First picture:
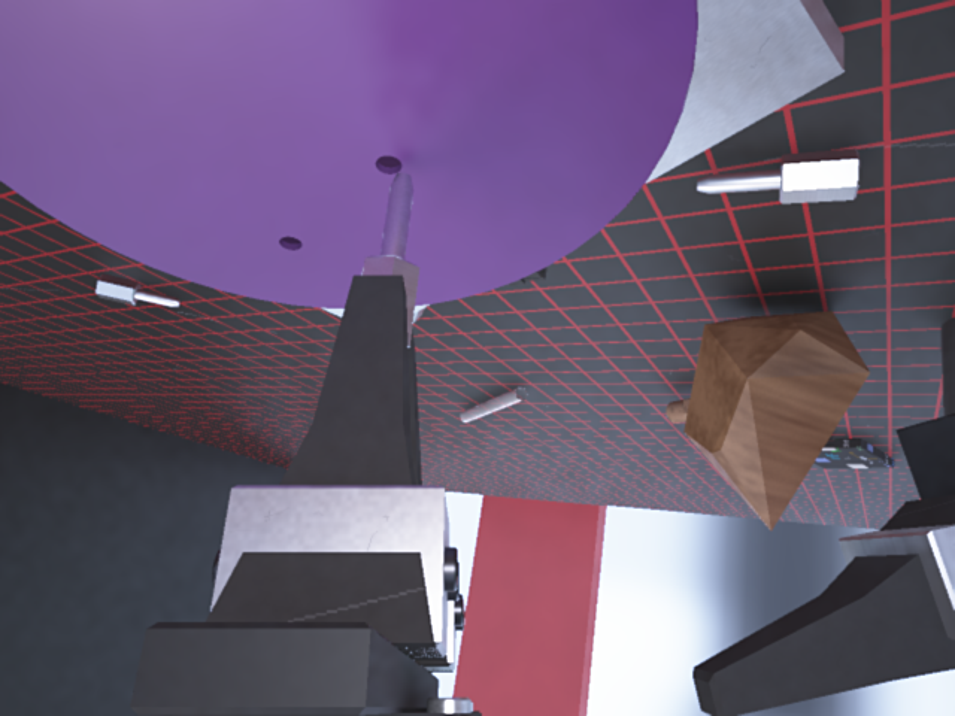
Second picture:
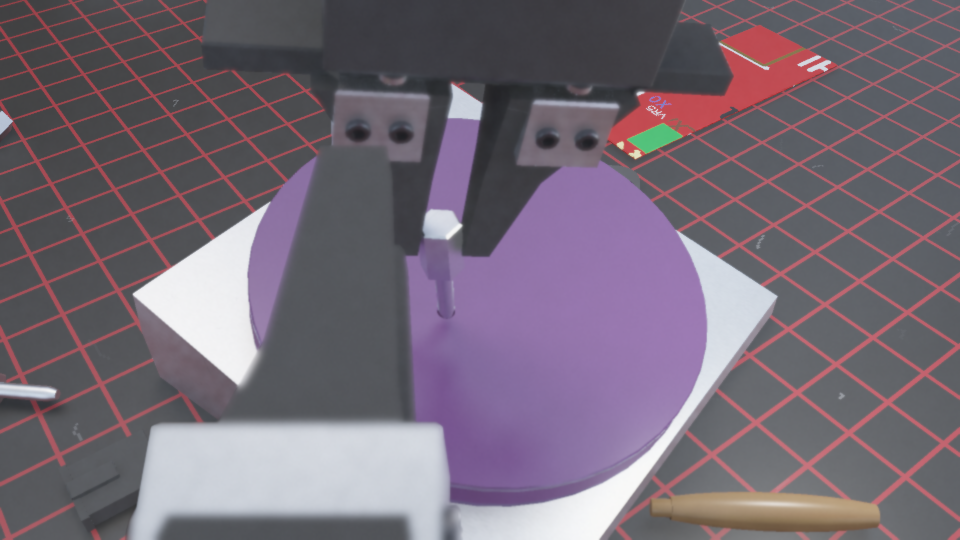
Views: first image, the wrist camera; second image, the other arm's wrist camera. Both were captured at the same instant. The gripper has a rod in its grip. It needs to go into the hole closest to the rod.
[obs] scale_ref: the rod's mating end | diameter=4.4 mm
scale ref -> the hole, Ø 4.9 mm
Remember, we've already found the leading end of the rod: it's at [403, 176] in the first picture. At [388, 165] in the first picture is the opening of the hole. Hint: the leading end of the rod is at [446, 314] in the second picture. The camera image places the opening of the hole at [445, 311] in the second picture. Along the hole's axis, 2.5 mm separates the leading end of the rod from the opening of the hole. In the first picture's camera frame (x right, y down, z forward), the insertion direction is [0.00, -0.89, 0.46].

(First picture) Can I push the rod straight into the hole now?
Not yet. Tilt the rod's rear end 4 degrees right and 11 degrees toward the camera, pivoting on its tip. Shift the rod 3 mm left. Then slide it straight in.
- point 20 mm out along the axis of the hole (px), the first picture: [381, 252]
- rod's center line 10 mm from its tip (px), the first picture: [396, 225]
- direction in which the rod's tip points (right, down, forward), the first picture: [0.09, -0.95, 0.29]
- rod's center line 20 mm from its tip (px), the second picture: [442, 262]
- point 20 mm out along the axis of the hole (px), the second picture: [456, 264]
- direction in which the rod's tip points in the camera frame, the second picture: [0.03, 0.68, 0.73]
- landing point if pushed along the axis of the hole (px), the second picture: [445, 320]
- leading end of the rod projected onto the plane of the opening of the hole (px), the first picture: [404, 166]
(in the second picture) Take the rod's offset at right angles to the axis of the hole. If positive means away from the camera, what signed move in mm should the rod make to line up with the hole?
+3 mm
